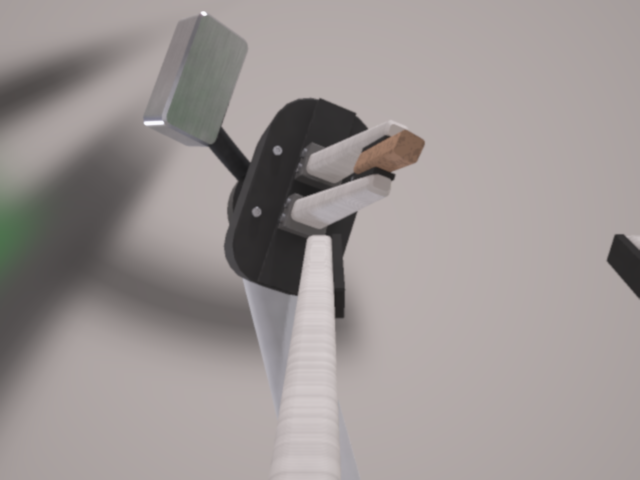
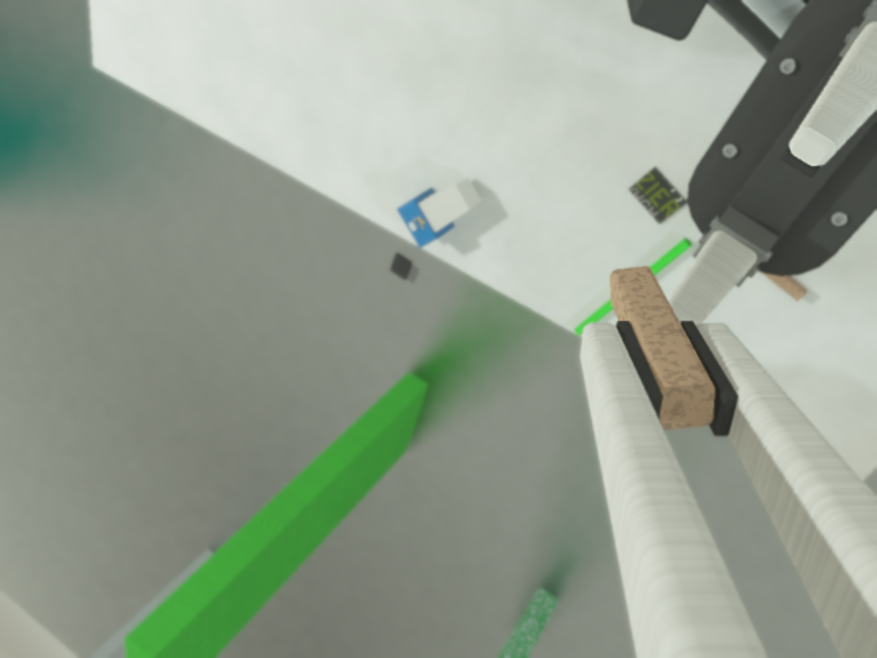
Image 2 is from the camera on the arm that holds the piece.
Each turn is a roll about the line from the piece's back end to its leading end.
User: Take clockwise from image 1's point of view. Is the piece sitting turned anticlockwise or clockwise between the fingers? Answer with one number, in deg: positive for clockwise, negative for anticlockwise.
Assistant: 7.6
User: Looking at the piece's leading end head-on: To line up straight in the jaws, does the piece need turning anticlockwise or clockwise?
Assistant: Anticlockwise
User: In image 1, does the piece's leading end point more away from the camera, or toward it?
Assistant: Toward
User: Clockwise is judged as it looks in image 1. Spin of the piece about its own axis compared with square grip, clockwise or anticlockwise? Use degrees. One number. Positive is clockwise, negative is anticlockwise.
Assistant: 7.6
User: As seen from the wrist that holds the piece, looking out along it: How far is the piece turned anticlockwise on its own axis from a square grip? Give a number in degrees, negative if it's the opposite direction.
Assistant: 7.6
